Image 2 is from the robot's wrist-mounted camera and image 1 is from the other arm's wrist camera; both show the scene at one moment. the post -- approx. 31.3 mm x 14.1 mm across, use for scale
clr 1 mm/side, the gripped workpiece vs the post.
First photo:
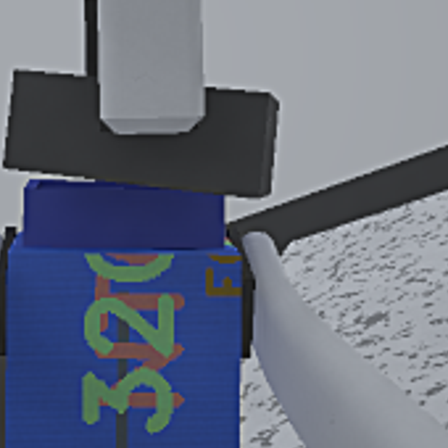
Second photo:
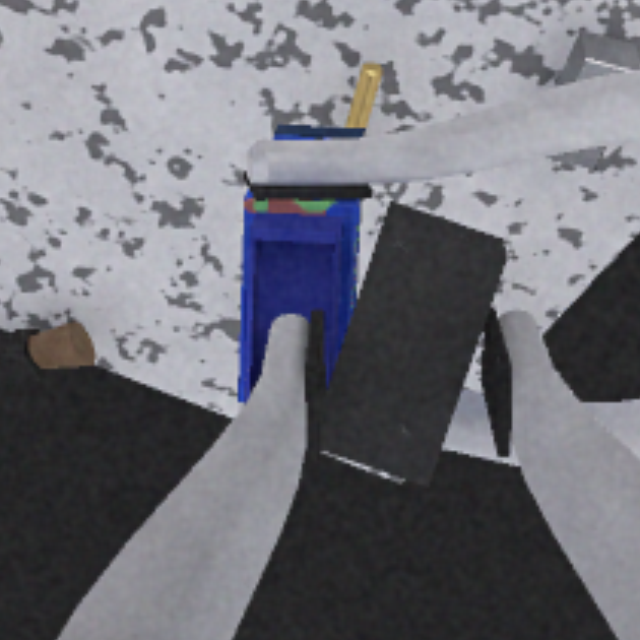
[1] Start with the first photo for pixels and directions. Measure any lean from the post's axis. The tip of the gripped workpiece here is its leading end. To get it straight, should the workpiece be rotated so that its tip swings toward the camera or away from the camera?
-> Away from the camera
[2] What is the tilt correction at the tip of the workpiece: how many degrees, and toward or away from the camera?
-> 4° away from the camera
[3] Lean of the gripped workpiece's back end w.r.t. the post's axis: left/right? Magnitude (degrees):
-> right, 6 deg
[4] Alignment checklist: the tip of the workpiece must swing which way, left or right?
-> right
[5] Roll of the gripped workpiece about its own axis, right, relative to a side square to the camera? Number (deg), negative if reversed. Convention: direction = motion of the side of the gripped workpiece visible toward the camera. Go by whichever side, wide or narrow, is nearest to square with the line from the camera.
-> -12
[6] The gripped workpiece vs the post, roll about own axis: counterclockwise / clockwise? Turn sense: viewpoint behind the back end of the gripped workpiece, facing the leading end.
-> clockwise
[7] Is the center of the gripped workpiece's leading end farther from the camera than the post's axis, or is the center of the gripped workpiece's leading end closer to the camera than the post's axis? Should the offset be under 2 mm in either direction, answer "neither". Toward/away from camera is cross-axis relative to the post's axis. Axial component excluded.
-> closer
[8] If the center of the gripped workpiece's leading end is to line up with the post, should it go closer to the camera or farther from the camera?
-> farther
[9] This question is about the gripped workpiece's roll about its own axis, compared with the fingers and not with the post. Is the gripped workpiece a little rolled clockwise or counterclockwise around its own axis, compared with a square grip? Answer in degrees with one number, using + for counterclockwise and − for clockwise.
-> -19
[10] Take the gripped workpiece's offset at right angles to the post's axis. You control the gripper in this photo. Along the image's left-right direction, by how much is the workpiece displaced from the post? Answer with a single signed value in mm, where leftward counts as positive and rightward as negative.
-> -2.6 mm
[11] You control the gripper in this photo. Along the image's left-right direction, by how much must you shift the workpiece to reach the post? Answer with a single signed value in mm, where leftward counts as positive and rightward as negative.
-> +2.6 mm
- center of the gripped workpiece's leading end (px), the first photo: (140, 182)
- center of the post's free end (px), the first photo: (123, 184)
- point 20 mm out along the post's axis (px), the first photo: (124, 61)
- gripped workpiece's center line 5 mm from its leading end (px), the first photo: (144, 147)
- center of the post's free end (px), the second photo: (291, 325)
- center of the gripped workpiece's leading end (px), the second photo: (410, 325)
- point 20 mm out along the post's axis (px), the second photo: (279, 379)
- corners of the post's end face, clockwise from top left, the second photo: (249, 227), (340, 232), (332, 421), (243, 416)
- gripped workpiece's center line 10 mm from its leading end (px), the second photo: (407, 344)
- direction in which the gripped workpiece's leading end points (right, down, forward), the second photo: [0.06, -0.07, 1.00]
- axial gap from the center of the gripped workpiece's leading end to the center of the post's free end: 2.3 mm
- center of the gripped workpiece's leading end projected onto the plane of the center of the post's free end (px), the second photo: (409, 320)
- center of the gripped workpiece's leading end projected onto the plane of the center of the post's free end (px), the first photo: (140, 198)
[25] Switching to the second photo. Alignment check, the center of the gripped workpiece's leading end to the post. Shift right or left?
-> left
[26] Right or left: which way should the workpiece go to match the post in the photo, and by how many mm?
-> Left, 18.4 mm
